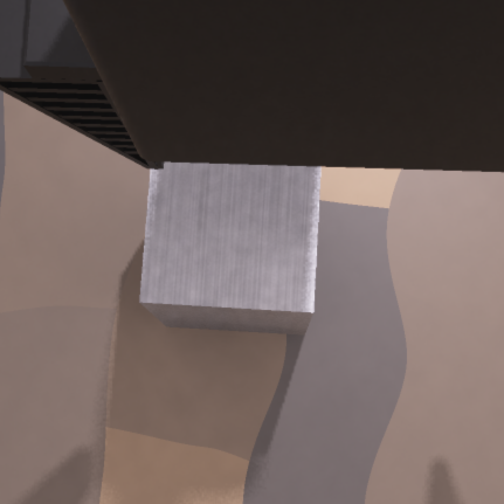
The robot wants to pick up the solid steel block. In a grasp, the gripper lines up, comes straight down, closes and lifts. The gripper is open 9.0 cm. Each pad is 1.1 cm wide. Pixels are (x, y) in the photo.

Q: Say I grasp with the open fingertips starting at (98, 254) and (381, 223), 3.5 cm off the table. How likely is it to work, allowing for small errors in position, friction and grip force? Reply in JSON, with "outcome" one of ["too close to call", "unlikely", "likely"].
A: {"outcome": "likely"}
